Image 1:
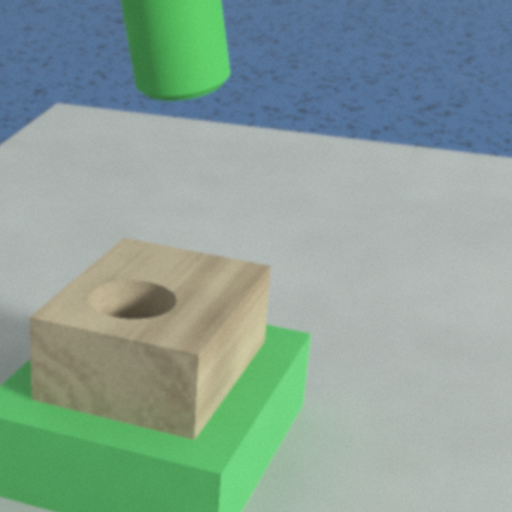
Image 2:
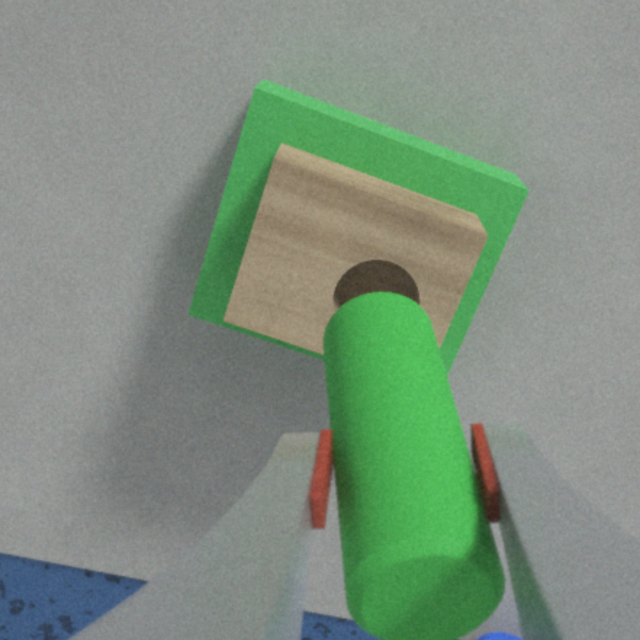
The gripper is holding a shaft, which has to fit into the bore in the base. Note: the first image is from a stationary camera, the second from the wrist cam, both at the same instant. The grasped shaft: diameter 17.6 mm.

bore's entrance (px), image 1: [132, 299]
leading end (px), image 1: [183, 86]
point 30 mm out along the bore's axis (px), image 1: [135, 157]
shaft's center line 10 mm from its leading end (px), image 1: [175, 33]
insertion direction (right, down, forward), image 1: [-0.05, 0.87, 0.48]
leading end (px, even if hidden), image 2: [377, 336]
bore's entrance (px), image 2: [376, 302]
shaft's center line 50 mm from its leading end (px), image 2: [420, 563]
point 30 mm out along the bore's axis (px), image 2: [379, 355]
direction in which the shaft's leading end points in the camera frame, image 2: [-0.07, -0.59, 0.81]
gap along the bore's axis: 44.0 mm
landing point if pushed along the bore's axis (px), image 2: [372, 261]
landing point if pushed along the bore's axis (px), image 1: [175, 299]
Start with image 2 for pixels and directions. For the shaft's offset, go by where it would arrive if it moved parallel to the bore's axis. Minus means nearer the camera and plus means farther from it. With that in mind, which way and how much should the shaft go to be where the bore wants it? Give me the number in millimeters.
+8.8 mm
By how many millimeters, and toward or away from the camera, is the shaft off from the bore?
8.8 mm toward the camera.
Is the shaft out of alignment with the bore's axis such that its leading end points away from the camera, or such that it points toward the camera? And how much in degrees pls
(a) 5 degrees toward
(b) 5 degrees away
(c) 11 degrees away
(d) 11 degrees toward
d
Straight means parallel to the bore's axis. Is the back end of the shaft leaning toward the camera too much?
No
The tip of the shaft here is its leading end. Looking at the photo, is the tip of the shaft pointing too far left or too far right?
It's pointing too far left.
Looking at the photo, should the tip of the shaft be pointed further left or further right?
It should be pointed further right.
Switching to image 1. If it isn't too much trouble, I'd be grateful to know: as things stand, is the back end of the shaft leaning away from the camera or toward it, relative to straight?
Toward
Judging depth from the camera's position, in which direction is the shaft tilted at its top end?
Toward the camera's position
